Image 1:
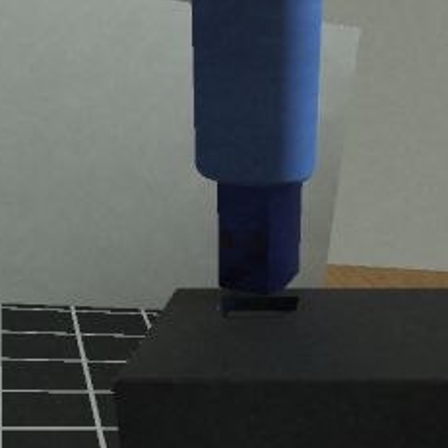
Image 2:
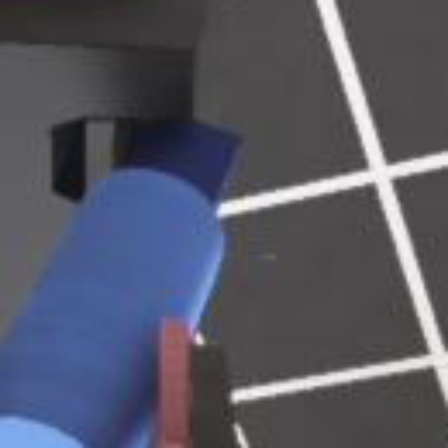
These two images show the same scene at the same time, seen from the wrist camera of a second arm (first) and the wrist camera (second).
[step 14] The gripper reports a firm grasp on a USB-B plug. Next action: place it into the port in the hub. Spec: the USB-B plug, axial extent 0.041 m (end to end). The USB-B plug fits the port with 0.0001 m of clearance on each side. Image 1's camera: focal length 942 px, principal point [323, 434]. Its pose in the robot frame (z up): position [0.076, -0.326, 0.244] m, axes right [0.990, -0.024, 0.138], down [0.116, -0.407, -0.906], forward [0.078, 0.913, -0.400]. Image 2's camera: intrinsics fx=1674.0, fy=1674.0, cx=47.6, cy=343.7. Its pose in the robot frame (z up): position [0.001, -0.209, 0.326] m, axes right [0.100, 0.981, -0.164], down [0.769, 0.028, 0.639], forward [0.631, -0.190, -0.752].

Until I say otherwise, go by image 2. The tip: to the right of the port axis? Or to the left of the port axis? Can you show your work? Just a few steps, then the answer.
Tip at [186, 162], port at [97, 163]
Gap along the axis ≈ 1.0 mm
Pushed straight in, it lands at [187, 157]
Its miss has a component of 84.1 px to the right
Scale that way ≈ 12.58 px/mm
Offset = 84.1 / 12.58 = 6.7 mm
So: right
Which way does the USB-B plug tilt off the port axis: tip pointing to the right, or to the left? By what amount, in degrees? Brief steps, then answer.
Tip at [186, 162]
30 mm back along its center line: [80, 381]
If it were straight, that would be at [135, 364]
The difference has a component of 47.2 px to the left
At about 15.63 px/mm, that's 47.2 / 15.63 = 3.0 mm
Its back end leans asin(3.0 / 30) = 6° that way, so its tip points to the right
So: right, 6°
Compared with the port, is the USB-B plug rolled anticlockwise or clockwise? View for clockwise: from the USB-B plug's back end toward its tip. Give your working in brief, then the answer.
Across its tip, its midline runs from [142, 147] to [229, 177]
Matched to the port, that would run from [140, 157] to [231, 168]
So it's rolled about 14° clockwise
So: clockwise
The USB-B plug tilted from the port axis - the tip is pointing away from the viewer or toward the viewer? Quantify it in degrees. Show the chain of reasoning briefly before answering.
Tip at [186, 162]
30 mm back along its center line: [80, 381]
If it were straight, that would be at [135, 364]
The difference has a component of 34.5 px away from the viewer
At about 13.02 px/mm, that's 34.5 / 13.02 = 2.6 mm
Its back end leans asin(2.6 / 30) = 5° that way, so its tip points toward the viewer
So: toward, 5°
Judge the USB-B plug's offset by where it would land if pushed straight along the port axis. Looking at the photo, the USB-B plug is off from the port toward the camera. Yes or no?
Yes
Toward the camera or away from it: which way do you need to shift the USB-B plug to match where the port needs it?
Away
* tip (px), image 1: [254, 280]
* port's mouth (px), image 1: [257, 307]
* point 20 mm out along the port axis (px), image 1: [249, 104]
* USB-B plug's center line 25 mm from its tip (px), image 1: [256, 38]
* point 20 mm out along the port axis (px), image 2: [54, 285]
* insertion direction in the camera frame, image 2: [0.18, -0.52, 0.84]
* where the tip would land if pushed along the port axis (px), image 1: [254, 288]
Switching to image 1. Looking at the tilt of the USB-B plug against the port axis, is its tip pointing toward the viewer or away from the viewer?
away
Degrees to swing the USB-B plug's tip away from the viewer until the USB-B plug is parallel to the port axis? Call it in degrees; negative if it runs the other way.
-7
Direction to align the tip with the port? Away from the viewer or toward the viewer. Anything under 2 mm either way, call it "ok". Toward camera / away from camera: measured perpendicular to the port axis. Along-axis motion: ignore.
toward
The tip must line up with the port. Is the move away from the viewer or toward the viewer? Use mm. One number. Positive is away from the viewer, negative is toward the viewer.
-7.2
